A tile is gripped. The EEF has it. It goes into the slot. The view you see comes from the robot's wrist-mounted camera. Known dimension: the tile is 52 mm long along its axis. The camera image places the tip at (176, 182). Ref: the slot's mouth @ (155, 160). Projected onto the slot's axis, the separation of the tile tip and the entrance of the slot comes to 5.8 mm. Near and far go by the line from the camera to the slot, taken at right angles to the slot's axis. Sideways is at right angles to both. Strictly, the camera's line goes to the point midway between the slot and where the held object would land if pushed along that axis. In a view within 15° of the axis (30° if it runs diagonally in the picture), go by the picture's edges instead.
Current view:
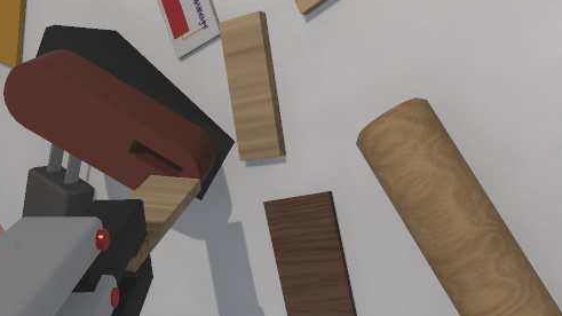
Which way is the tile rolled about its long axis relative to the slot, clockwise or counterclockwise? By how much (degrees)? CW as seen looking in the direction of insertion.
counterclockwise, 31°

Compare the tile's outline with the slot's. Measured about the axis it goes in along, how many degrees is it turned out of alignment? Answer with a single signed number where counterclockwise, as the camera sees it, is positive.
+31 degrees

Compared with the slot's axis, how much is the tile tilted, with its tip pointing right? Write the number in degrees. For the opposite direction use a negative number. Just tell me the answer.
+1
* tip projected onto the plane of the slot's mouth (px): (181, 175)
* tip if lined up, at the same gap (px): (149, 166)

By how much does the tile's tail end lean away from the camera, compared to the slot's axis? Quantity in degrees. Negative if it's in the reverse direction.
+3

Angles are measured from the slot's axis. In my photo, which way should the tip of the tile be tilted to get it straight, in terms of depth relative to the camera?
Away from the camera
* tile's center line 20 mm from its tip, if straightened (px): (155, 207)
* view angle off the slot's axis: 32°
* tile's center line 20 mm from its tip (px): (152, 208)
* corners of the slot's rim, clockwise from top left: (133, 139), (183, 168), (176, 180), (127, 151)

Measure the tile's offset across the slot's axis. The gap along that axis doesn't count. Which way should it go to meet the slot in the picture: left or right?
Left

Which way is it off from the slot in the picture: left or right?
Right
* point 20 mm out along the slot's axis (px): (133, 182)
